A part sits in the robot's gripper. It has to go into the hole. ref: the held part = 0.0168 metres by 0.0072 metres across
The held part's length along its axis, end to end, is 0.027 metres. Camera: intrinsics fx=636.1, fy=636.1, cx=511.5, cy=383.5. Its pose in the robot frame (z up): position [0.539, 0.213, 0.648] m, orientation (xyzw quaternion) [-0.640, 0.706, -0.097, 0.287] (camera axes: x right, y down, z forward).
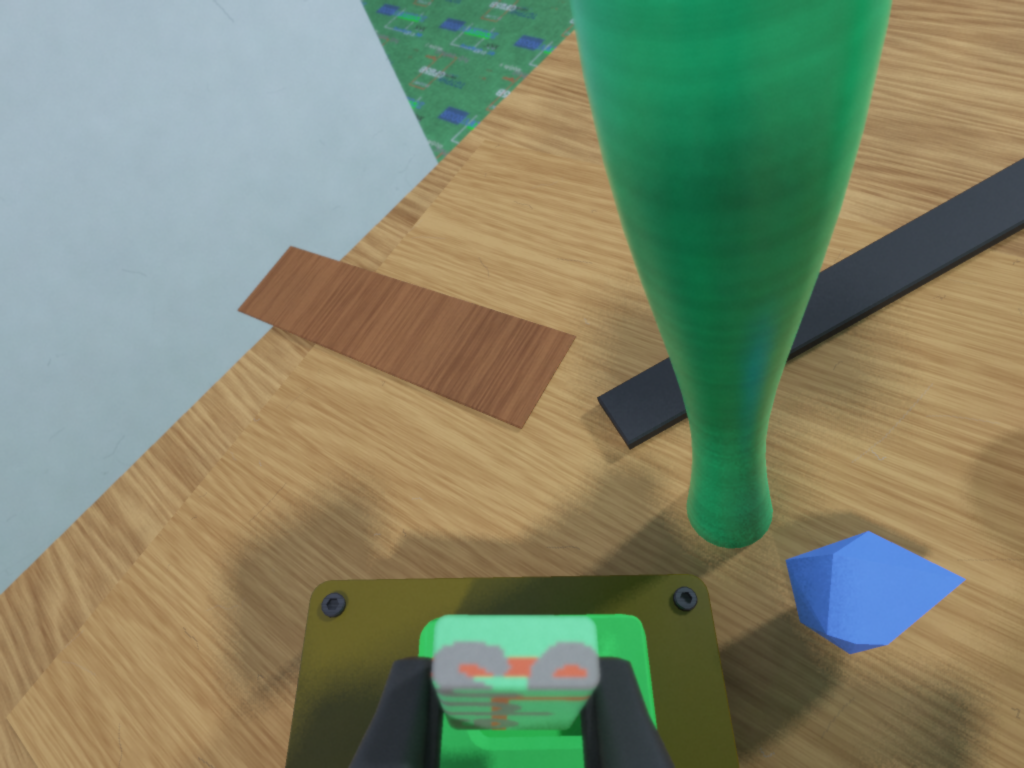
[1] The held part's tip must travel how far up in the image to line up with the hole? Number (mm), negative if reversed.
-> +1
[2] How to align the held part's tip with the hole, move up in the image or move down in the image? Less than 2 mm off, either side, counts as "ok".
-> ok
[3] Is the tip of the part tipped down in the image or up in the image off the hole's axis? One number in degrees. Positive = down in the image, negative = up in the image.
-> +4
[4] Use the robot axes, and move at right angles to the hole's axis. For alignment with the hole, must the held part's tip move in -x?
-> No
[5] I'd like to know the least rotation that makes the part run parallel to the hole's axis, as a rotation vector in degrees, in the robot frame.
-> [-1, -4, -1]
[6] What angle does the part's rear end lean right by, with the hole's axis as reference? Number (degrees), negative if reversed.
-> +1
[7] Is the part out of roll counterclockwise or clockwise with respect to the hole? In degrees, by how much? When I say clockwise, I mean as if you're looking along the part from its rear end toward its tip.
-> 1° clockwise
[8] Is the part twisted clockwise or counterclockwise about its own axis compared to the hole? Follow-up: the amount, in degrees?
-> 1° clockwise
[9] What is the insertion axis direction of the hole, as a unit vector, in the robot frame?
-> [0.00, 0.28, -0.96]
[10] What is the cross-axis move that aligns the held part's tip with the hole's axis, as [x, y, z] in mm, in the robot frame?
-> [0.7, -3.9, -1.1]
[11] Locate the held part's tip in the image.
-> (510, 700)
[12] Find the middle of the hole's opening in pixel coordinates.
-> (536, 704)
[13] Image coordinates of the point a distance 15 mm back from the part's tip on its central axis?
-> (512, 677)
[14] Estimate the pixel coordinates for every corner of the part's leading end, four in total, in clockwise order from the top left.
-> (450, 672), (570, 672), (573, 730), (447, 730)
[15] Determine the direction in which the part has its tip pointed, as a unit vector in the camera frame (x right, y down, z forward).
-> [-0.02, 0.59, 0.81]
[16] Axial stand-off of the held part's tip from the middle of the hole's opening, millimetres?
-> Hard to tell from nearly end-on: probably 10 to 22 mm. A side view would settle it.
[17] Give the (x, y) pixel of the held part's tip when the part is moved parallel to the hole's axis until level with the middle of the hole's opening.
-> (510, 709)
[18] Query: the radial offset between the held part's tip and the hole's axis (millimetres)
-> 4
